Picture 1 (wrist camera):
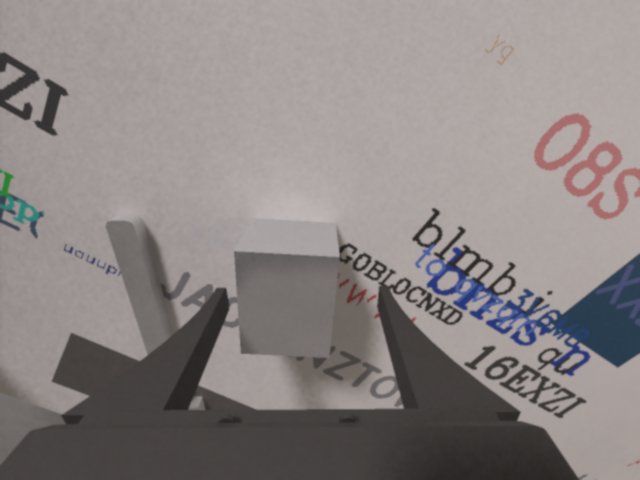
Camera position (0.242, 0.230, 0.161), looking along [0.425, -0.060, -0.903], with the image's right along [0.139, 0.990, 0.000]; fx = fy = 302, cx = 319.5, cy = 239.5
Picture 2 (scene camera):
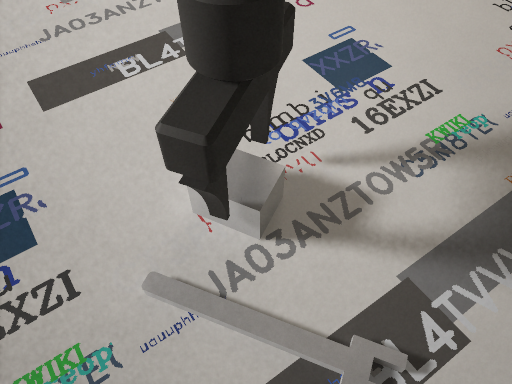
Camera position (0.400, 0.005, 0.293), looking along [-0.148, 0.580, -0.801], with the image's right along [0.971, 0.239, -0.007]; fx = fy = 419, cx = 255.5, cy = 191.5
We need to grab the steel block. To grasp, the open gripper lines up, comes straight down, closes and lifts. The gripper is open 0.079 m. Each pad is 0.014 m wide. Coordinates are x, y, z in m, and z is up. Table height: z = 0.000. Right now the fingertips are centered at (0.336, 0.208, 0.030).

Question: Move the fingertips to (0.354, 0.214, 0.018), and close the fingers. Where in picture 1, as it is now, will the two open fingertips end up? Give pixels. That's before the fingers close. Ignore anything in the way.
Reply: (252, 310) and (386, 309)

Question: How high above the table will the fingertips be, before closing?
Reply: 0.018 m

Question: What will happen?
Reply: A finger hits the steel block on the way in.
